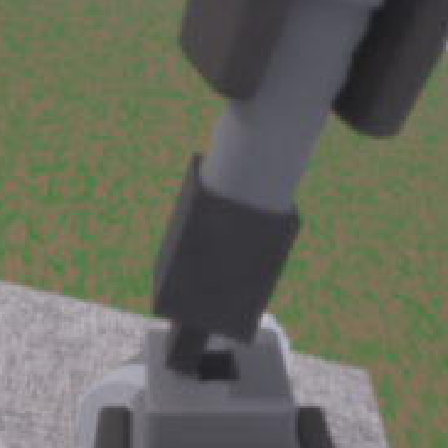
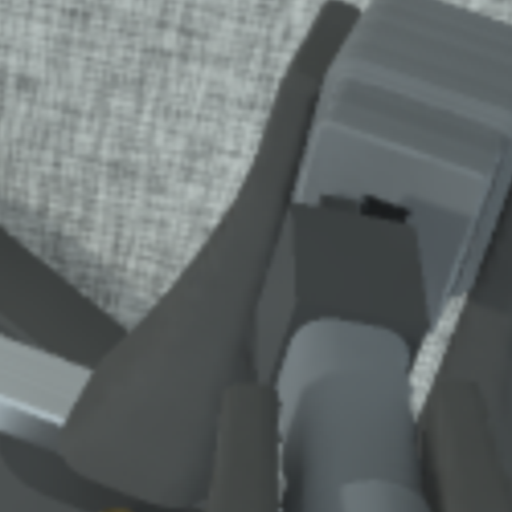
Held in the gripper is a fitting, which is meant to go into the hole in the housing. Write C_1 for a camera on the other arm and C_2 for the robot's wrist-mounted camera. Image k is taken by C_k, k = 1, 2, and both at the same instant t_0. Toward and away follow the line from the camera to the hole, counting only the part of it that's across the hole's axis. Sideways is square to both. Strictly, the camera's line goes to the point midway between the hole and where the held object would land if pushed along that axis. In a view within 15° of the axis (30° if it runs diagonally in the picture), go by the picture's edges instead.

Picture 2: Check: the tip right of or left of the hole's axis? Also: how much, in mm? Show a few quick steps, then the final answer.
Tip at (330, 222), hole at (376, 233)
Gap along the axis ≈ 0.7 mm
Pushed straight in, it lands at (332, 218)
Its miss has a component of 46.4 px left
Scale that way ≈ 12.57 px/mm
Offset = 46.4 / 12.57 = 3.7 mm
Answer: Left, 3.7 mm
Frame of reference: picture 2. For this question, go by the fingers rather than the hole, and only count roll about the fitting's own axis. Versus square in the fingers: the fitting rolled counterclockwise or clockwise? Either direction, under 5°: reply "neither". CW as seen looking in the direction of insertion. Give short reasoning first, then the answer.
Across its tip, its midline runs from (311, 219) to (348, 226)
Square in the fingers, that would run from (310, 223) to (349, 222)
So it's rolled about 15° clockwise
Answer: Clockwise
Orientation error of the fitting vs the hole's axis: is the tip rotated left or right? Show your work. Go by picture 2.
Tip at (330, 222)
30 mm back along its center line: (351, 482)
If it were straight, that would be at (211, 449)
The difference has a component of 139.9 px right
At about 15.11 px/mm, that's 139.9 / 15.11 = 9.3 mm
Its tail end leans asin(9.3 / 30) = 18° that way, so its tip points left
Answer: Left
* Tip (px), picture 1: (178, 359)
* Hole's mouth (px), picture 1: (216, 364)
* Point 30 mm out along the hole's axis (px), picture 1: (227, 52)
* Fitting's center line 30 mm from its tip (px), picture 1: (293, 61)
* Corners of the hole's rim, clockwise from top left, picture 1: (195, 350), (233, 349), (238, 380), (198, 380)
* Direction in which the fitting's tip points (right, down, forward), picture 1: [-0.31, 0.82, 0.48]
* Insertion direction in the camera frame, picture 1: [0.00, 0.86, 0.52]
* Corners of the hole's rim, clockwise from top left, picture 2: (363, 194), (409, 210), (389, 271), (344, 255)
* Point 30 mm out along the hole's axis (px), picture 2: (267, 462)
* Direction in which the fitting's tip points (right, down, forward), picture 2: [-0.01, -0.66, 0.75]
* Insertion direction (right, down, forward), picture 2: [0.30, -0.59, 0.75]
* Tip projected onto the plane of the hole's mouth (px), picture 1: (178, 365)
